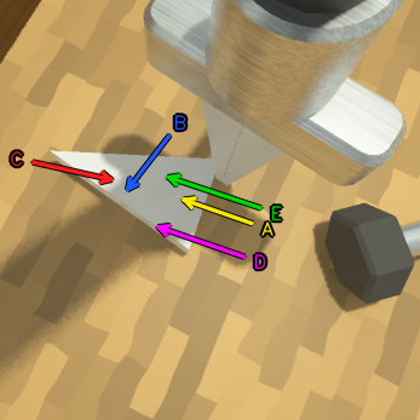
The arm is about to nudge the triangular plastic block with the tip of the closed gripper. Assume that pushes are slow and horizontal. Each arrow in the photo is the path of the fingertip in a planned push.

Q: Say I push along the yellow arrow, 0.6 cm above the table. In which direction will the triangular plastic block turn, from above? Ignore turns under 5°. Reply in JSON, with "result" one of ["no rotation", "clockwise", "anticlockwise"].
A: {"result": "no rotation"}
